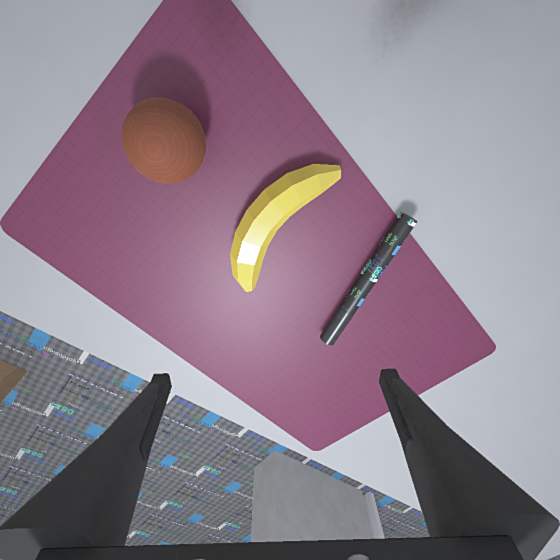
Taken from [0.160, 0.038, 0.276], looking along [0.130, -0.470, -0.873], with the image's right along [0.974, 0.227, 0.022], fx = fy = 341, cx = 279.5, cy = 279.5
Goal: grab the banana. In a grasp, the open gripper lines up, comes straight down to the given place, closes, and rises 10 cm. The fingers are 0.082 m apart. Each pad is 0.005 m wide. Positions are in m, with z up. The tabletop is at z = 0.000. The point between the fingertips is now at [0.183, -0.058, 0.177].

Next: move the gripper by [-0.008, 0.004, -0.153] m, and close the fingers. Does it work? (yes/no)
no

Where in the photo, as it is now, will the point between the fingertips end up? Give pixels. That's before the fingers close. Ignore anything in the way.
[264, 226]

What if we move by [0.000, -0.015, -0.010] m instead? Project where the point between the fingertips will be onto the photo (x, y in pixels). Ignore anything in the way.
[268, 384]

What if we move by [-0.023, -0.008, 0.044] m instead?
[193, 498]

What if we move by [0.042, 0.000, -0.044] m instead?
[352, 327]

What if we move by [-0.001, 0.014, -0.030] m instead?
[280, 304]
